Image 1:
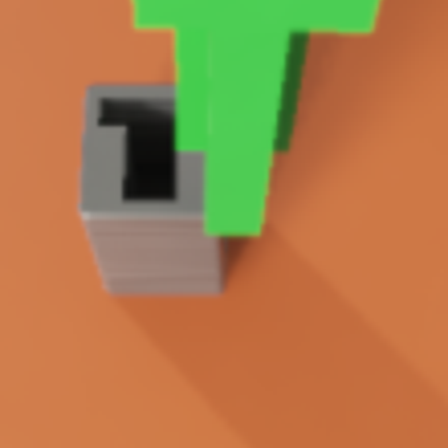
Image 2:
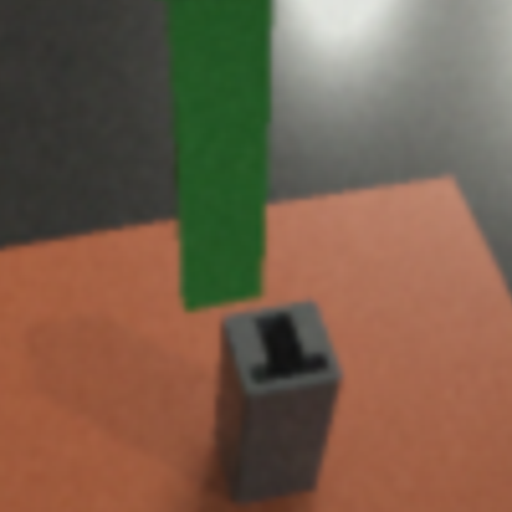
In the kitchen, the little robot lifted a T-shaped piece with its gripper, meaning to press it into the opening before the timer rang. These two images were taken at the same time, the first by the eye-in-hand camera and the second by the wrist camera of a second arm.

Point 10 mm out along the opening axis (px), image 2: (286, 308)
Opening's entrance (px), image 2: (281, 345)
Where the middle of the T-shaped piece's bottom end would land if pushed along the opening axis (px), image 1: (234, 209)
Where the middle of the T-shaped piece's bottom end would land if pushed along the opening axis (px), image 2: (211, 320)
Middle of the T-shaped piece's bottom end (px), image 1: (233, 178)
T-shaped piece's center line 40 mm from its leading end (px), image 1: (244, 43)
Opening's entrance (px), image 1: (151, 148)

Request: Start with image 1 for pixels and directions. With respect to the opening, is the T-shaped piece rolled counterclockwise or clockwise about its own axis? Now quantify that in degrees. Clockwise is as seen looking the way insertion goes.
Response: 0°
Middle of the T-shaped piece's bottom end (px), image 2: (214, 274)
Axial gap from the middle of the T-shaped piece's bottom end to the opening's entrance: 0.0122 m
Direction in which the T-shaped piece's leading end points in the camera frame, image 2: [0.12, 0.57, 0.81]
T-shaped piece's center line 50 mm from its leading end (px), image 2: (210, 35)

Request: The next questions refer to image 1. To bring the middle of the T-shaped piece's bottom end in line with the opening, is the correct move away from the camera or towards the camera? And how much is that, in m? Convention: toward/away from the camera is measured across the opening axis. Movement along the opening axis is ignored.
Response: Away, 0.0088 m

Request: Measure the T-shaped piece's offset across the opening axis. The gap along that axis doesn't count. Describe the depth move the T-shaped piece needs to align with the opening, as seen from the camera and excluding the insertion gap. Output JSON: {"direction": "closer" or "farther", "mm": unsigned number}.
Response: {"direction": "farther", "mm": 8.8}

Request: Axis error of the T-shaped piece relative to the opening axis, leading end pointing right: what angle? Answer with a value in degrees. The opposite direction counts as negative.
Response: -2

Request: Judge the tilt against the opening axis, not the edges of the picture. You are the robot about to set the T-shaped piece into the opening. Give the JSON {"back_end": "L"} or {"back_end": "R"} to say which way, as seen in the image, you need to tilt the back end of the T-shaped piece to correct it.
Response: {"back_end": "L"}
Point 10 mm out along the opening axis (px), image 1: (146, 120)

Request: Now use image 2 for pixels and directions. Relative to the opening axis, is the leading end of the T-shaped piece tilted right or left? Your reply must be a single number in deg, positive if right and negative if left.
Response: 2
